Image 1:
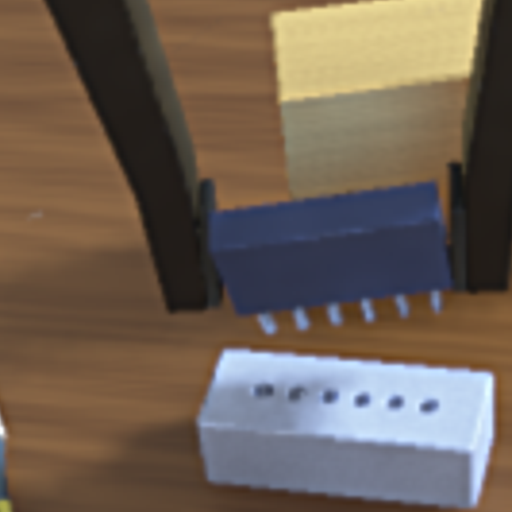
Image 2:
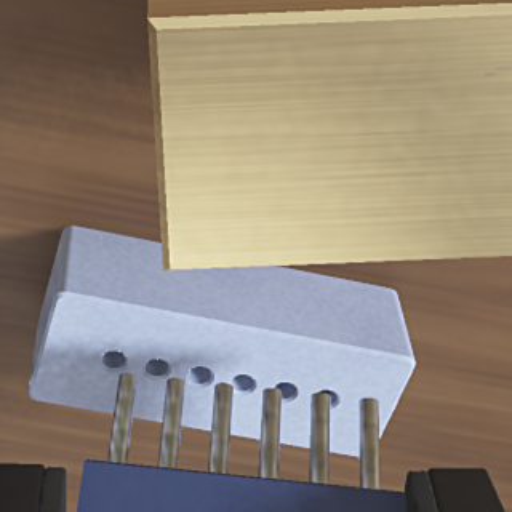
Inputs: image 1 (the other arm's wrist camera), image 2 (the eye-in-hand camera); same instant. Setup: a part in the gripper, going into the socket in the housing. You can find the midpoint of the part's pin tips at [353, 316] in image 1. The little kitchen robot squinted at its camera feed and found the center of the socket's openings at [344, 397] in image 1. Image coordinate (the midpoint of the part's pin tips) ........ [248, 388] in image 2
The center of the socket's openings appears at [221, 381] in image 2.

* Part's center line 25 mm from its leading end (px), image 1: [327, 231]
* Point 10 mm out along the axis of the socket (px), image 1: [340, 346]
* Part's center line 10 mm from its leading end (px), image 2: [242, 486]
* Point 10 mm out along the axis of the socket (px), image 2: [225, 450]
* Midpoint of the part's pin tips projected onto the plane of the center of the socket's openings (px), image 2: [243, 330]
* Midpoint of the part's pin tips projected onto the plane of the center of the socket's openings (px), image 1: [357, 361]

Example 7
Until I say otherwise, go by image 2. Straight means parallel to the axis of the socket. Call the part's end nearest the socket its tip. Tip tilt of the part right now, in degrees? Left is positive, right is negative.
-7.8°

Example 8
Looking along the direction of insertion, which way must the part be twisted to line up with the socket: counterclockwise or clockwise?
clockwise

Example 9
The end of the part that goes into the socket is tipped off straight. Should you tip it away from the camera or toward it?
away

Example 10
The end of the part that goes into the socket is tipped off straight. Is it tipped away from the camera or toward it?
toward

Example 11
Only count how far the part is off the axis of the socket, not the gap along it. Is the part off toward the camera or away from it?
toward

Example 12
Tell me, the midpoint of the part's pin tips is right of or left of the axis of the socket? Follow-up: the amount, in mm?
Right, 3 mm

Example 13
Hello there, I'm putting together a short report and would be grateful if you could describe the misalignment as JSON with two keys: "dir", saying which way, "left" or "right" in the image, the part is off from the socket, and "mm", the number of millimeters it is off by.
{"dir": "right", "mm": 3}

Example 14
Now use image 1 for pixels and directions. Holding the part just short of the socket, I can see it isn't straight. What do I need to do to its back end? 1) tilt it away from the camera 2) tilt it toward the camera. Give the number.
1

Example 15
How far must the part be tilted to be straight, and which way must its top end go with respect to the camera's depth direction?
22.1 degrees, top end away from the camera

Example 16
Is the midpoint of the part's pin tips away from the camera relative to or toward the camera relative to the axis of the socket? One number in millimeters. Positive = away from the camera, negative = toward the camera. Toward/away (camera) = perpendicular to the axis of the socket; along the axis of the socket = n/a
8
